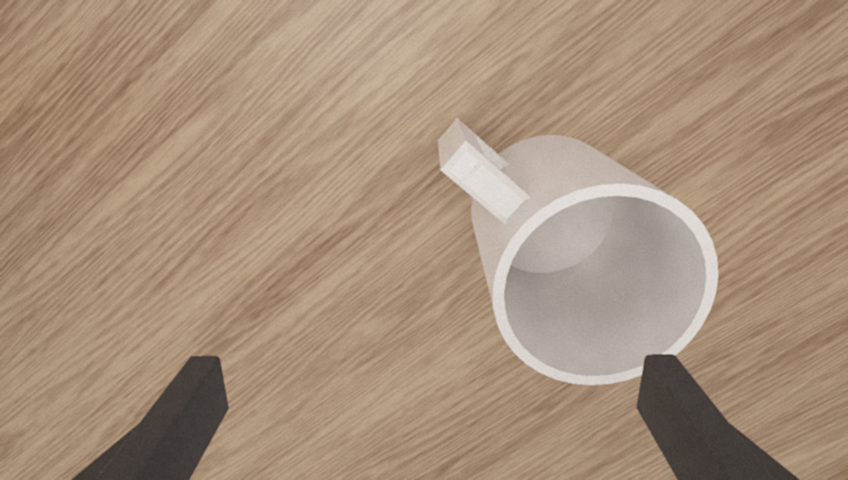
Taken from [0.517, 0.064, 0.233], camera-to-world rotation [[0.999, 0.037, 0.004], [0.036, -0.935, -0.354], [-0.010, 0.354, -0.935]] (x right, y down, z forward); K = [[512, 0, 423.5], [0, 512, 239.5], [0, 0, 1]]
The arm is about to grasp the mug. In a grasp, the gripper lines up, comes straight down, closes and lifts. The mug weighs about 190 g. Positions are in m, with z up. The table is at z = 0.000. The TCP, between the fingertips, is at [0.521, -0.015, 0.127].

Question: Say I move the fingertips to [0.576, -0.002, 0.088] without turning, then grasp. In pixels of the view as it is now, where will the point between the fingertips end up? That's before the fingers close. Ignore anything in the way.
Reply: [610, 278]

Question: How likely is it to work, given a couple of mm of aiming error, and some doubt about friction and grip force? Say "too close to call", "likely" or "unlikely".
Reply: too close to call
